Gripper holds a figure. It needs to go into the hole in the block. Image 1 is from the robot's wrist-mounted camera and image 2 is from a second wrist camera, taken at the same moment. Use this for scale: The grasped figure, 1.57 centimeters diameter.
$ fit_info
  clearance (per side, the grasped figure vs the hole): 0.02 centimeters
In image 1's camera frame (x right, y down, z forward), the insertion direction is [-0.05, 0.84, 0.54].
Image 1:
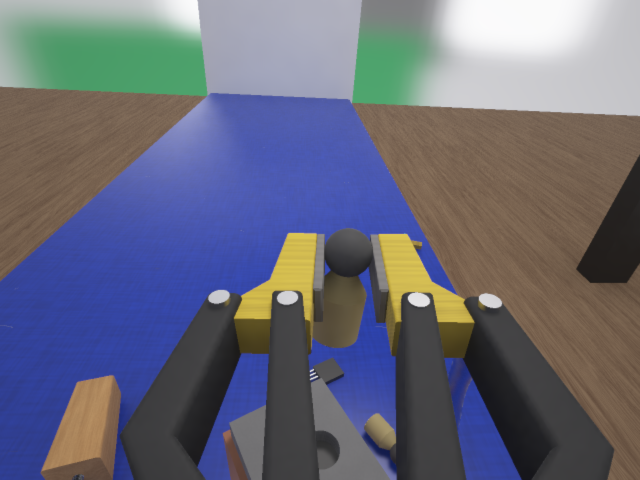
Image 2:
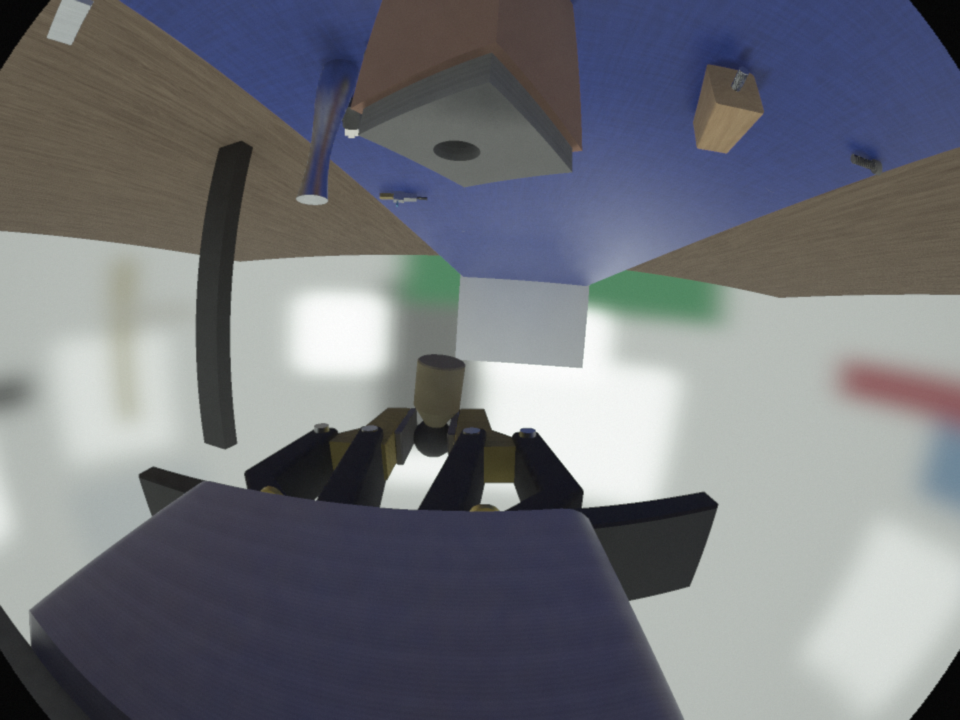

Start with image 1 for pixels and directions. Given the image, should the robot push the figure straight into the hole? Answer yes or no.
No. Tilt the figure's back end 4 degrees left and 10 degrees towards the camera, pivoting on its leading end. Then slide it straight in.
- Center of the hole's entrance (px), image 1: [321, 449]
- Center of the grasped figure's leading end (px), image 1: [333, 332]
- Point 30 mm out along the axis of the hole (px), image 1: [325, 408]
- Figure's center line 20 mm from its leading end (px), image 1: [343, 278]
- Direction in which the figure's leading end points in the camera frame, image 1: [-0.14, 0.91, 0.39]
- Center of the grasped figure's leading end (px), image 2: [441, 361]
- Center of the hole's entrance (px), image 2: [456, 151]
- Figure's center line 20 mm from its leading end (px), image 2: [435, 416]
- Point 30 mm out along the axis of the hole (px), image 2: [449, 233]
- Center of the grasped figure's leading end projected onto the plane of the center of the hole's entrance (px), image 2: [457, 151]
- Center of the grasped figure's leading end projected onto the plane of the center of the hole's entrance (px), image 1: [321, 449]
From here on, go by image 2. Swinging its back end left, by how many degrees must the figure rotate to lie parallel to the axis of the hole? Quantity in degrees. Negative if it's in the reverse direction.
-4
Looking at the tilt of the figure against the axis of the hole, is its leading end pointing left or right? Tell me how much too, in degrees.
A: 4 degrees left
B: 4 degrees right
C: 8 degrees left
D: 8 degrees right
B
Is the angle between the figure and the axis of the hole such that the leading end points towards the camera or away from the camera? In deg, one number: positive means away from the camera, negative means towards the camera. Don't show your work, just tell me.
-10
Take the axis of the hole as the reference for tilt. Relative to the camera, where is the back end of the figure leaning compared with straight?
Away from the camera
